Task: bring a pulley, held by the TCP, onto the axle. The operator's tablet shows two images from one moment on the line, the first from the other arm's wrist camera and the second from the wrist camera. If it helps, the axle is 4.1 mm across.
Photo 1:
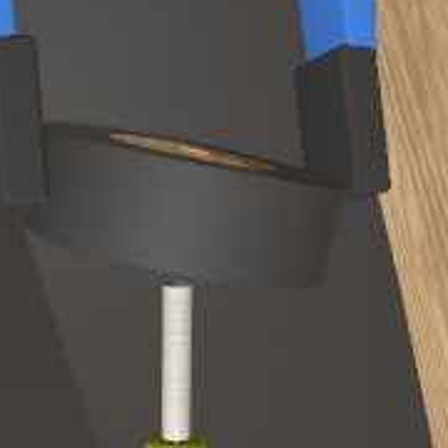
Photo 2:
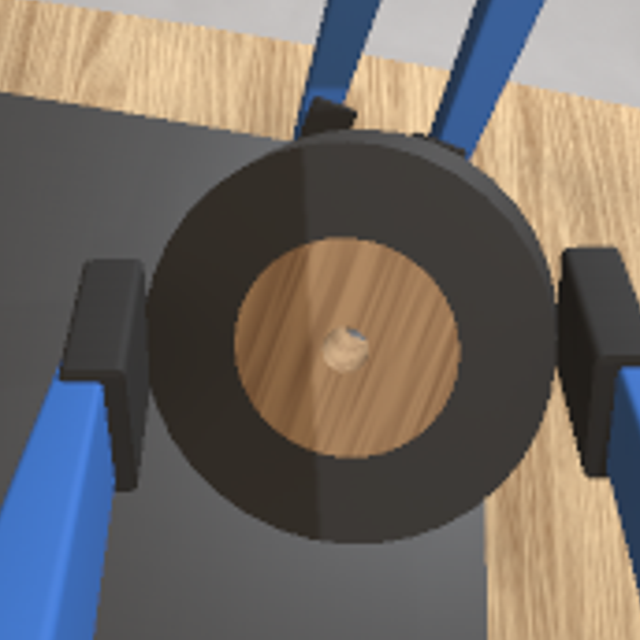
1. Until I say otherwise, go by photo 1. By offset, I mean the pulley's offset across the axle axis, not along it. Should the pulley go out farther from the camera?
Yes
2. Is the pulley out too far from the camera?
No
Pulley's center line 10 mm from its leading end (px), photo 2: [351, 341]
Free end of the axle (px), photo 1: [177, 284]
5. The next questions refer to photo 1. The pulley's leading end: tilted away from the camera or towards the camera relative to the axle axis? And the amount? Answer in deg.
0°
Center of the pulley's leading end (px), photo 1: [172, 249]
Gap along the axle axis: 5 mm
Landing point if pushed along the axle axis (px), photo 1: [172, 286]
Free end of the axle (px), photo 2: [352, 313]
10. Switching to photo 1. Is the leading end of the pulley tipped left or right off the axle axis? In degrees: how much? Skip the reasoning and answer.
11° left
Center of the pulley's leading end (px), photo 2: [364, 319]
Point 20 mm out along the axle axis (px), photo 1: [178, 138]
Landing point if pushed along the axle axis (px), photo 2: [362, 305]
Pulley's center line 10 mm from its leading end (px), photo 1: [187, 176]
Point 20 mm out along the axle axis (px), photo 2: [358, 374]
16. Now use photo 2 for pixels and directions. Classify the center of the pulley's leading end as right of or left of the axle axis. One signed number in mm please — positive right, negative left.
1
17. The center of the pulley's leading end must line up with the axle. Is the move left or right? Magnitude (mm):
1 mm left
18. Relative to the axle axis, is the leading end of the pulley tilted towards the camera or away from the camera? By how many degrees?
6° away
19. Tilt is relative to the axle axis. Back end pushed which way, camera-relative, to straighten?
Away from the camera.
